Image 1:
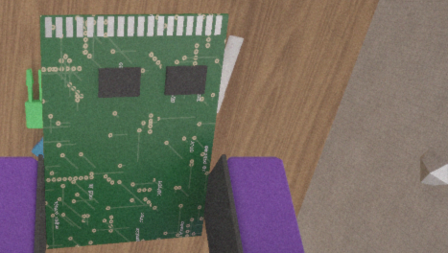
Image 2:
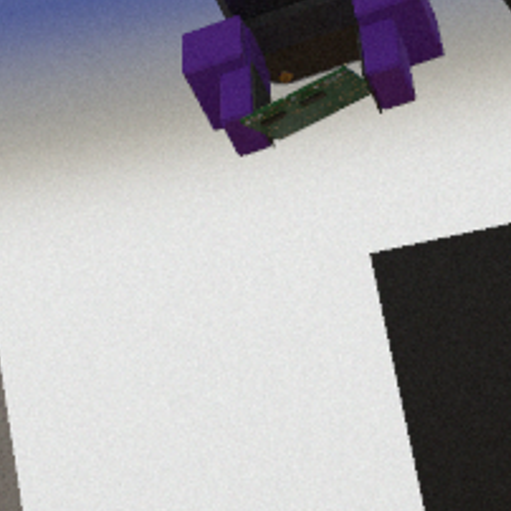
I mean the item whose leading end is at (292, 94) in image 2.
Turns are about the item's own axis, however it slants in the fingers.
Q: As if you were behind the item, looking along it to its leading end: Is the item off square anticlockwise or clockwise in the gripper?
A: Clockwise
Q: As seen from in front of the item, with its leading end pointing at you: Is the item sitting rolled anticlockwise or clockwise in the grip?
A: Anticlockwise
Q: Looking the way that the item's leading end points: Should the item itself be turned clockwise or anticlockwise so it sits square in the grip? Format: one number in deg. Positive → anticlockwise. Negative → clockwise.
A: 9
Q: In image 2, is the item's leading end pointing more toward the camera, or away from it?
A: Toward
